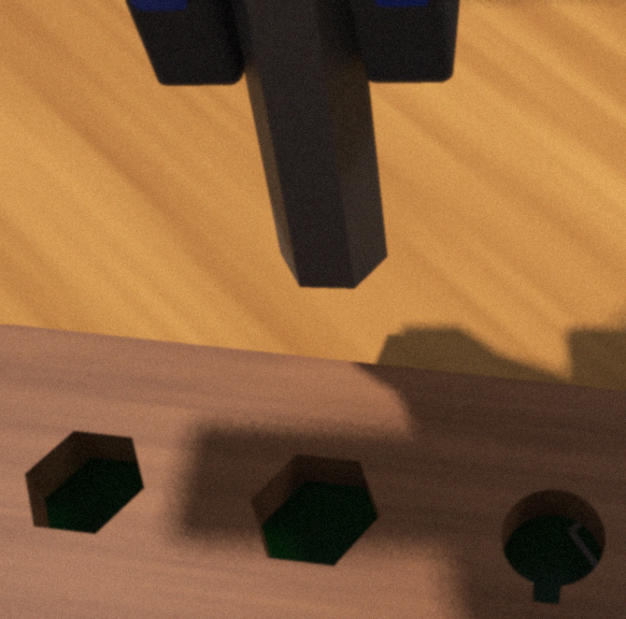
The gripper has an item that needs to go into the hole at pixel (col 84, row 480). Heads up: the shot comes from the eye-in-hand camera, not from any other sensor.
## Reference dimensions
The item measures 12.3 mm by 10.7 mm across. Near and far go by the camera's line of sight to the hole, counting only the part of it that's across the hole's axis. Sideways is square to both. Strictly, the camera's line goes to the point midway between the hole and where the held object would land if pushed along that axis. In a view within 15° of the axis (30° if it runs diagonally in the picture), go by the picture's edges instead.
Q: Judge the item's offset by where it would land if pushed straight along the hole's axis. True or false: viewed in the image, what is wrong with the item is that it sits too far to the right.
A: True
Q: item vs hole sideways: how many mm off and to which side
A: 34.1 mm, right
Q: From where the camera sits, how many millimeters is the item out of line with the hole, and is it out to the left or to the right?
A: 34.1 mm, to the right
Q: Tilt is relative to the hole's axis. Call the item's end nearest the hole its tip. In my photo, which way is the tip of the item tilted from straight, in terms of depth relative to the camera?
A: Toward the camera
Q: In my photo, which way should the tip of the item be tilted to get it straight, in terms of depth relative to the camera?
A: Away from the camera
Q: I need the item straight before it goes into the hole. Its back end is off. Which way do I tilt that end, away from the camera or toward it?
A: Toward the camera.
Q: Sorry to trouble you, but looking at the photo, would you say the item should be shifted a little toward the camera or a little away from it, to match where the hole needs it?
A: toward
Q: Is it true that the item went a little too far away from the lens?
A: Yes
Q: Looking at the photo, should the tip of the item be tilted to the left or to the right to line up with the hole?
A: To the right.
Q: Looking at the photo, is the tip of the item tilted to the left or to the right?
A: To the left.
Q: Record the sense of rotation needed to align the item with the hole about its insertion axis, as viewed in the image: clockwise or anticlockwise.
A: clockwise
